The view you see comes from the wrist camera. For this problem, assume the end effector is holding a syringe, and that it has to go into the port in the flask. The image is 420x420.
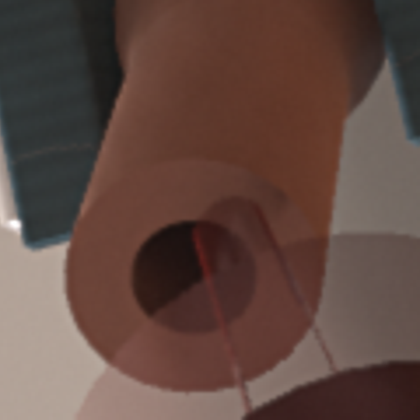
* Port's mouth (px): x=194, y=277
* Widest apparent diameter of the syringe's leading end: 75 px
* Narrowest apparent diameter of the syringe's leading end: 64 px
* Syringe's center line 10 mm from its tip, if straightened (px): x=208, y=334
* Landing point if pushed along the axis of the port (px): x=231, y=224
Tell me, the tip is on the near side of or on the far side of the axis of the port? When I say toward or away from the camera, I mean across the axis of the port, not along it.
Near side
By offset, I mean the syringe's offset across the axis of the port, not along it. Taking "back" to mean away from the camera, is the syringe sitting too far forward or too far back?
too far forward
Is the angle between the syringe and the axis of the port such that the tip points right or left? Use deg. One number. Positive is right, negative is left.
-15.2
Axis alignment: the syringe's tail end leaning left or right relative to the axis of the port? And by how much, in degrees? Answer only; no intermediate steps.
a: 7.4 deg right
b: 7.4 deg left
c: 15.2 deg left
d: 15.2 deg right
d
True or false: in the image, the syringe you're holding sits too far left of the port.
False
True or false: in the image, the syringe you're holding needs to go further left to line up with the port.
True
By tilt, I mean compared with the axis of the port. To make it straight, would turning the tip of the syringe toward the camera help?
Yes
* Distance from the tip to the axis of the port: 3.6 mm
